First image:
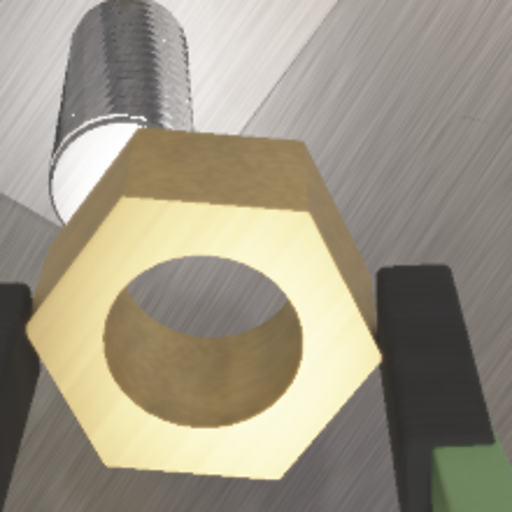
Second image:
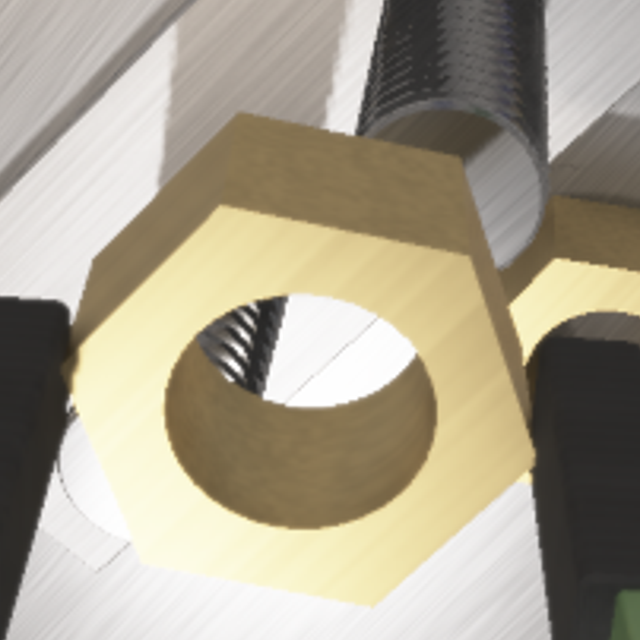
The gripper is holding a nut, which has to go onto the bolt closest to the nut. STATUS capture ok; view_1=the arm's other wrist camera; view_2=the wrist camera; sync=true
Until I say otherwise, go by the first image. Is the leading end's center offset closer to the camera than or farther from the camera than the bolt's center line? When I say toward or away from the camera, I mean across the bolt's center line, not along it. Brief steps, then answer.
The first image: leading end at (209, 259), bolt at (122, 187)
The second image: leading end at (308, 301), bolt at (445, 195)
Let g be the gap along the axis, d the offset away from the first image's camera, and s the offset to the right in the first image
s ≈ 12.5 mm
In the first image it looks 9.4 mm out along the axis: 0.44 g + 0.9 d - 0.06 s = 9.4
In the second image it looks 12.1 mm out along the axis: 0.45 g - 0.89 d - 0.05 s = 12.1
Solving: g = 25.7 mm, d = -1.3 mm
=> Closer
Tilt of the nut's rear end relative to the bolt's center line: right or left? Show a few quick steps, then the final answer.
Leading end at (209, 259)
20 mm back along its center line: (203, 342)
If it were straight, that would be at (216, 340)
The difference has a component of 12.8 px left
At about 8.09 px/mm, that's 12.8 / 8.09 = 1.6 mm
Its rear end leans asin(1.6 / 20) = 5° that way, so its leading end points right
=> Left
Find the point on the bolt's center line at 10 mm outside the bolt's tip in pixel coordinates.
(121, 217)
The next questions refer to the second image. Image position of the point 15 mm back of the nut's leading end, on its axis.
(302, 382)
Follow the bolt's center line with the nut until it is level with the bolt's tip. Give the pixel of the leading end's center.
(335, 187)
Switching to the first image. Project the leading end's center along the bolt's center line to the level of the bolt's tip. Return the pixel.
(203, 178)
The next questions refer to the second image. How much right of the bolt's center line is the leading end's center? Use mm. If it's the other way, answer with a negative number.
-12.5
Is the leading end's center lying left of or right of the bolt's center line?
Left
